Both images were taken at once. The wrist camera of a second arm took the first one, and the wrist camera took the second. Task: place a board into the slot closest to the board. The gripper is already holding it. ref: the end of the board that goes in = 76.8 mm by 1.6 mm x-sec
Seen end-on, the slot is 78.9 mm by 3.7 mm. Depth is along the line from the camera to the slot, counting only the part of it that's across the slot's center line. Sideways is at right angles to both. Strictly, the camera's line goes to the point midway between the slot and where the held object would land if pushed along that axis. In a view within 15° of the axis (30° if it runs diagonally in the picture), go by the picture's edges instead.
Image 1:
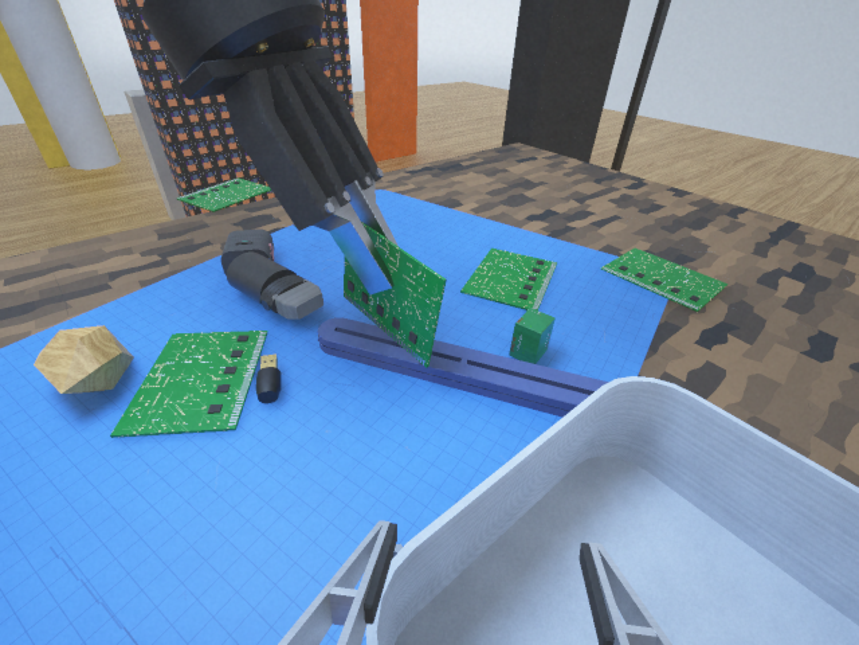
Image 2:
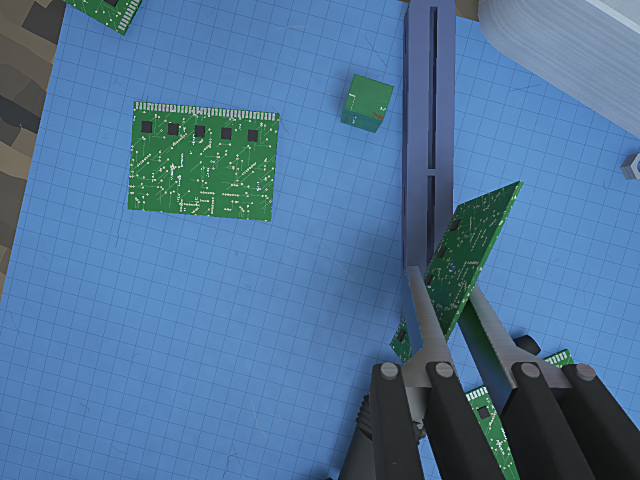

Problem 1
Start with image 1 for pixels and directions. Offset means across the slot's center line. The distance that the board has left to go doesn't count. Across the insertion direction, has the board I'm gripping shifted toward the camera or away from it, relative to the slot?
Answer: It has shifted away from the camera.
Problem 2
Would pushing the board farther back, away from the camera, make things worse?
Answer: Yes
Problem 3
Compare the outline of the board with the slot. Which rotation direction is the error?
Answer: Clockwise
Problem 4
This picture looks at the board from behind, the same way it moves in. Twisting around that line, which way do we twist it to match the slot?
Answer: Counterclockwise.
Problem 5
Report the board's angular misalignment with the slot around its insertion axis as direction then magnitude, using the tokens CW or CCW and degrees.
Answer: CW 27
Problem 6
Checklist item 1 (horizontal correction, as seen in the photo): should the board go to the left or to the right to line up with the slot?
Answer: Right
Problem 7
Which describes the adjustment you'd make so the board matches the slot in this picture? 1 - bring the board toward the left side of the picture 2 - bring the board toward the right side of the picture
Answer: 2
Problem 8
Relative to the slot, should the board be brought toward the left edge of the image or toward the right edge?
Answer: It should be brought toward the right edge.
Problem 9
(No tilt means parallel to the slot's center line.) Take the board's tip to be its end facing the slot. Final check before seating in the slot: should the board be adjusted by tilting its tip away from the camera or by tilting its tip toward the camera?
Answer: It should be adjusted by tilting its tip 2° toward the camera.
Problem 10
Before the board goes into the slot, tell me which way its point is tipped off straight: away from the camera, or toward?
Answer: Away
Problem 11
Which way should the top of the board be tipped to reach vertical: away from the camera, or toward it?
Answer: away
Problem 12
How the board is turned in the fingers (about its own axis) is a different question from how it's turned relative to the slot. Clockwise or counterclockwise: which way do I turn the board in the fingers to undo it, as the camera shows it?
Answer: counterclockwise
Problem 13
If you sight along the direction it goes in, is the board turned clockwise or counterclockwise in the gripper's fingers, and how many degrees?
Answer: Clockwise, 27 degrees
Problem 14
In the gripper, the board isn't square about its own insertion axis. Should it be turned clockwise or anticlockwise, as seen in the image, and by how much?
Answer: anticlockwise, 27°
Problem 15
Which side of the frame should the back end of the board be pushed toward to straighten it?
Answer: Left
